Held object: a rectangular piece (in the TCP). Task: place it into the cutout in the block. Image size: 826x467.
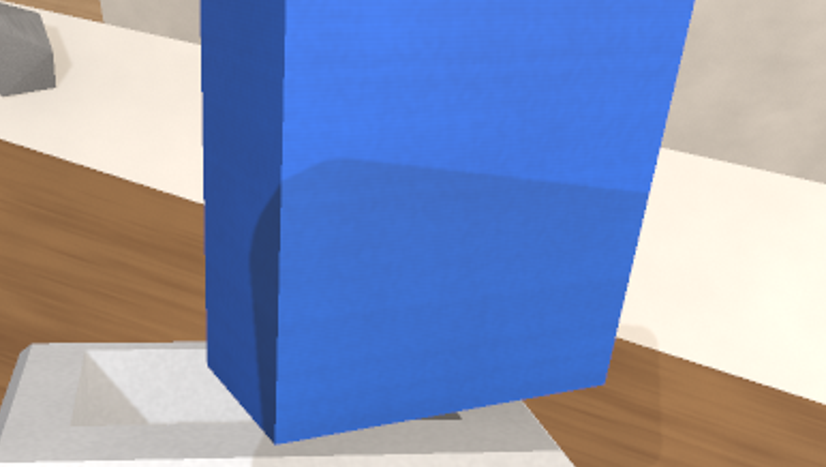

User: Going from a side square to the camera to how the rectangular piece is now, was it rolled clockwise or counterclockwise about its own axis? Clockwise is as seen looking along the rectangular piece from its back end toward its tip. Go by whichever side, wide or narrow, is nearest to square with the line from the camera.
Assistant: Counterclockwise
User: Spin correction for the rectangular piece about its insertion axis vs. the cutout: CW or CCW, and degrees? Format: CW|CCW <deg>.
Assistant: CW 17
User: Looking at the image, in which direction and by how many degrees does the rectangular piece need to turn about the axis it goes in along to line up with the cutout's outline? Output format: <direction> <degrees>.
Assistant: clockwise 17
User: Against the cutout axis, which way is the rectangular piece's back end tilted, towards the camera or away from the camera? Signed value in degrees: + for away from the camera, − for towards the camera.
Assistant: -1
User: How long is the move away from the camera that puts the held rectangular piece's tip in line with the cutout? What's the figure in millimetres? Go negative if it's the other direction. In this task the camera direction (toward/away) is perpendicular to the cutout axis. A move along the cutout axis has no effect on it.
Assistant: -3
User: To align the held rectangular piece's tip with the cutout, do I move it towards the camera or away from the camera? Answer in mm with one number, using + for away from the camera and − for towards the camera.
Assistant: -3
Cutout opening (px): (261, 382)
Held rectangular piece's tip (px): (403, 375)
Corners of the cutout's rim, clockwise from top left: (84, 350), (415, 347), (462, 419), (69, 426)
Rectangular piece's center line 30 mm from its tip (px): (432, 98)
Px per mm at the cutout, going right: 8.5
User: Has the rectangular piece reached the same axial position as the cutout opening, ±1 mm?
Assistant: Yes
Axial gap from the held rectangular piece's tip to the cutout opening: 1 mm
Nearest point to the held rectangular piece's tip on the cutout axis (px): (261, 375)
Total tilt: 1 degree
